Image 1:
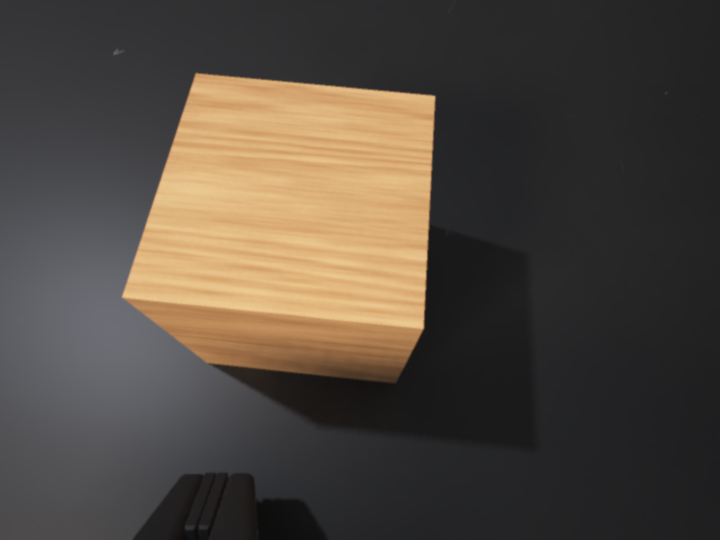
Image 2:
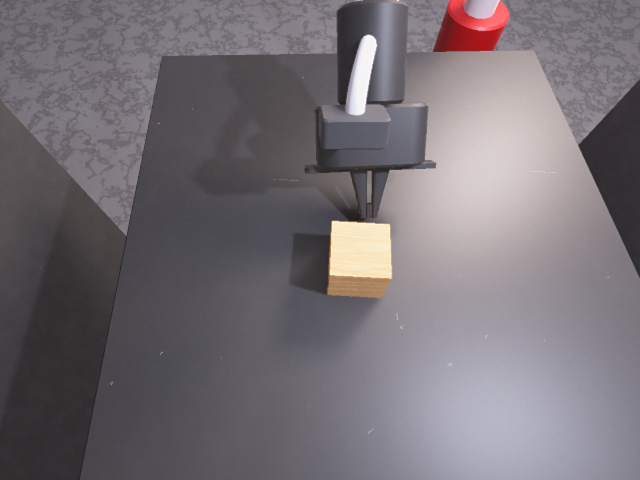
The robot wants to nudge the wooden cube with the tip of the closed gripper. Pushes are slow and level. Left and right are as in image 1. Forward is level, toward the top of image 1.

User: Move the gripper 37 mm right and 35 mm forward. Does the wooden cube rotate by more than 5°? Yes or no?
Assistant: Yes

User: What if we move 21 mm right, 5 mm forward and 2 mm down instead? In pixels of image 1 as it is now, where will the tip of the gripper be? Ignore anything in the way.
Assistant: [313, 459]

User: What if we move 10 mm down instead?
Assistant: [229, 482]
